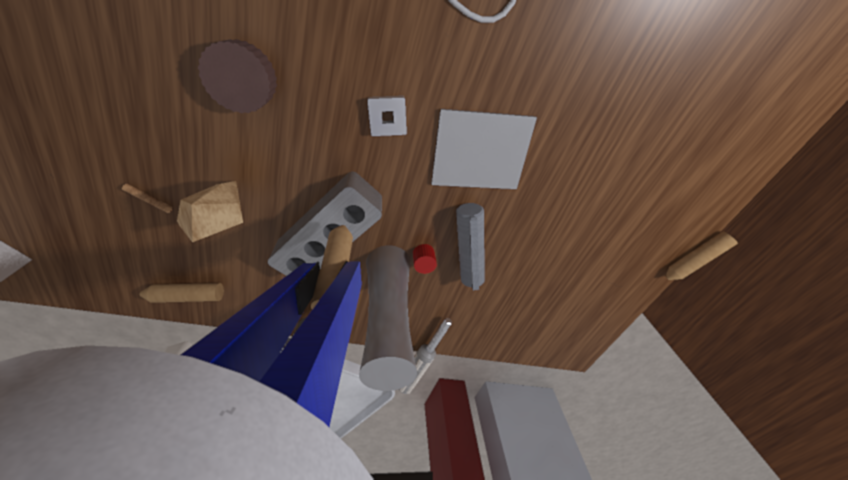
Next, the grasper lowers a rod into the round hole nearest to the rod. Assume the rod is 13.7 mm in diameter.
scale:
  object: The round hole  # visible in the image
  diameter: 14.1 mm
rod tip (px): [343, 227]
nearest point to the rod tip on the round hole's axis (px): [352, 227]
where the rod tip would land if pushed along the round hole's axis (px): [345, 214]
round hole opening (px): [354, 214]
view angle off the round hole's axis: 32°
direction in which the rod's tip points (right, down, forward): [-0.03, -0.70, 0.72]
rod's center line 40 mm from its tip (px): [331, 280]
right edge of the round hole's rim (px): [365, 216]
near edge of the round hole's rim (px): [355, 205]

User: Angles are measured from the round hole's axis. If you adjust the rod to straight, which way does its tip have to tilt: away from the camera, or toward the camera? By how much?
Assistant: Away from the camera, 10 degrees

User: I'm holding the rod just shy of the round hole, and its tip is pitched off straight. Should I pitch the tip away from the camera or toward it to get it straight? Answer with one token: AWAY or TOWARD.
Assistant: AWAY
